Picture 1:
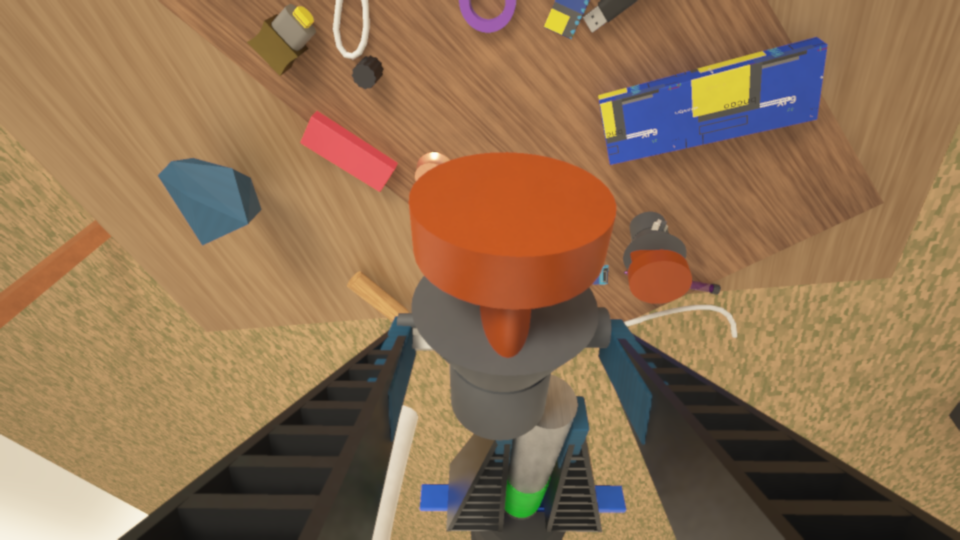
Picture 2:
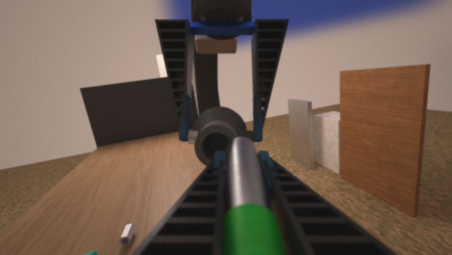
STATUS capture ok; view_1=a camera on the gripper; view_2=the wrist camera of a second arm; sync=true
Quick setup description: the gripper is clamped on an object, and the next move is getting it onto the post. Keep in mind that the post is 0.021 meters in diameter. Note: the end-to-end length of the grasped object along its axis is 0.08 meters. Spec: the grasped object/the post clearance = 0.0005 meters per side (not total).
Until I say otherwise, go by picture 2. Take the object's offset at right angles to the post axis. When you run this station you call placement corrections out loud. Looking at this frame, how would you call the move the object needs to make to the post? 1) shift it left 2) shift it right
2
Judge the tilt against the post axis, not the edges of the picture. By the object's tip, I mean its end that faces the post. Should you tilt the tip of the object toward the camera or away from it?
away
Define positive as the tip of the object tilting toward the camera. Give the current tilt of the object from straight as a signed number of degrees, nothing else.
9
